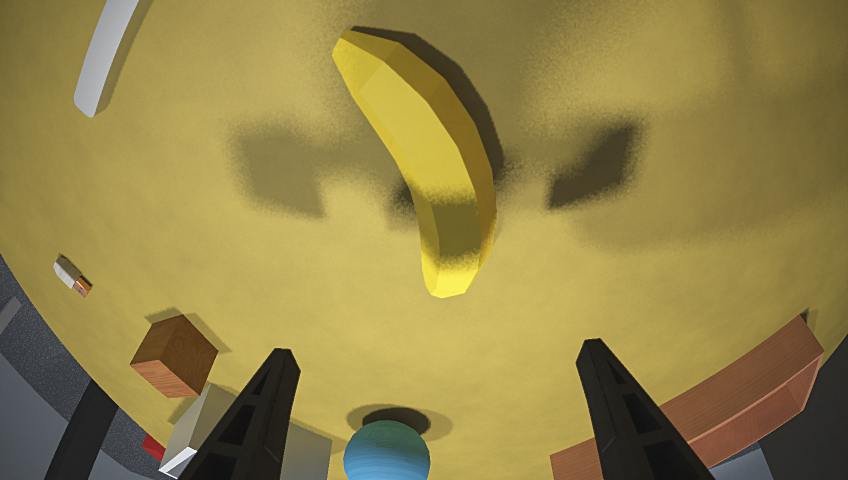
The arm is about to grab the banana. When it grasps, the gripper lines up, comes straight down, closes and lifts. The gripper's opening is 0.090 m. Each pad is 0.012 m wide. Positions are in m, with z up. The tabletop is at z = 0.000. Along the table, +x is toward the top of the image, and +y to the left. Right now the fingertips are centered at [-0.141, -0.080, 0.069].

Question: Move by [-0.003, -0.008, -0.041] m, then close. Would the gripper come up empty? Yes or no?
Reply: Yes

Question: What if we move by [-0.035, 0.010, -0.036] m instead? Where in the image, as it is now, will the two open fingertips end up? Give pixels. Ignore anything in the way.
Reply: [311, 341] and [513, 337]

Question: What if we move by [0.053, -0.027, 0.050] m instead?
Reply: [311, 439] and [831, 356]

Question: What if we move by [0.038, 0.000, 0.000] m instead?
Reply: [263, 271] and [617, 259]

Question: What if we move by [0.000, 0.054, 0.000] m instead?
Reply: [164, 345] and [408, 357]

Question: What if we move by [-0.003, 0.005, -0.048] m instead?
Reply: [314, 270] and [533, 263]

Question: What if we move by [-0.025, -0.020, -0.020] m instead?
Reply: [372, 359] and [594, 347]

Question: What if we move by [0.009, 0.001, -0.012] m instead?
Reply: [295, 315] and [575, 306]

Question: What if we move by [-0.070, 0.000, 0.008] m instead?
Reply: [333, 462] and [534, 457]
